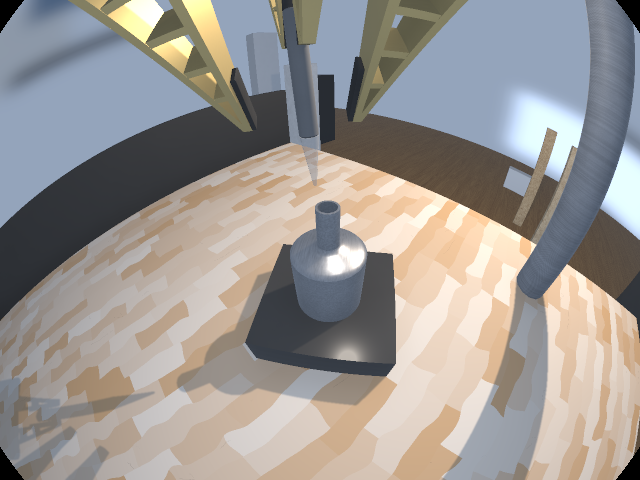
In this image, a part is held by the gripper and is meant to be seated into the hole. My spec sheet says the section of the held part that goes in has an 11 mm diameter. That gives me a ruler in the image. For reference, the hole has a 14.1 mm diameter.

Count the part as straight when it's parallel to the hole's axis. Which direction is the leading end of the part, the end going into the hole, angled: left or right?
right
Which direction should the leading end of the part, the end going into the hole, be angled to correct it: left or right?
left
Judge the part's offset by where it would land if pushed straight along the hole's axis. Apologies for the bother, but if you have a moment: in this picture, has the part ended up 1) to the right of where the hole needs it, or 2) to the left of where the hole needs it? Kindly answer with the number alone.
2
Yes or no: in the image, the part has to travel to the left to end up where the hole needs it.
No
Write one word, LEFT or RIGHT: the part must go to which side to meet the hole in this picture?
RIGHT
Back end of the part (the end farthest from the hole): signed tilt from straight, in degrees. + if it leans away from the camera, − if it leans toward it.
2°
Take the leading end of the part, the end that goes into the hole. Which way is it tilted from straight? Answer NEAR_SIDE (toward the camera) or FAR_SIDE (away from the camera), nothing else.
NEAR_SIDE
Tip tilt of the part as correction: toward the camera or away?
As correction, the tip should be tilted 2° away from the camera.
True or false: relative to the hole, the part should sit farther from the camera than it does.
True
